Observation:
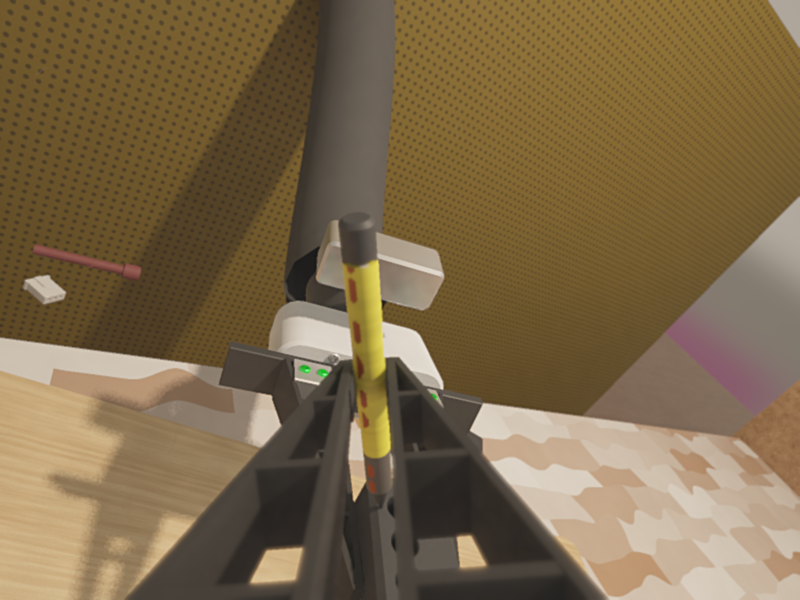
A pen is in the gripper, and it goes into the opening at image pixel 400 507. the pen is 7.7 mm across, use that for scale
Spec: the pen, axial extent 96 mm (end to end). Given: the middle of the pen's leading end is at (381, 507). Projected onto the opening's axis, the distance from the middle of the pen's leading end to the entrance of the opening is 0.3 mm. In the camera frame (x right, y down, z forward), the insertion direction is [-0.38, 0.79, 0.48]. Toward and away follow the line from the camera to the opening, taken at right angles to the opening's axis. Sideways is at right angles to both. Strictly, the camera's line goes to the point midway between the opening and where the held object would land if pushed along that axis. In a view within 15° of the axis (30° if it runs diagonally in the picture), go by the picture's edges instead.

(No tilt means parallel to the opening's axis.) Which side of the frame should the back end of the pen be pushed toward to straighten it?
Right
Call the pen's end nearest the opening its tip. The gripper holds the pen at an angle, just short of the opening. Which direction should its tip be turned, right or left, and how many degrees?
Left, 20.9 degrees
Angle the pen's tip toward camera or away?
toward
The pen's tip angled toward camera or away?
away
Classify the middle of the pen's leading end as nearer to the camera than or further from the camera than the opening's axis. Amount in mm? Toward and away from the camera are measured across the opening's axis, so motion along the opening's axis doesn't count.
Nearer, 4.5 mm
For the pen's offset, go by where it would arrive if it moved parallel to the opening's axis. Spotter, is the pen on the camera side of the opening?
Yes
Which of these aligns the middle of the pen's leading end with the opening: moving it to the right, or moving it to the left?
Right
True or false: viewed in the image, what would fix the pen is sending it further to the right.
True
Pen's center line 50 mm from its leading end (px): (370, 385)
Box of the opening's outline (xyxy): [387, 495, 413, 520]
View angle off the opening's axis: 42.3 degrees
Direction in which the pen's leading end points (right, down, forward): [0.03, 0.84, 0.55]
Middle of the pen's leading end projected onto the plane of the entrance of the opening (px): (381, 508)
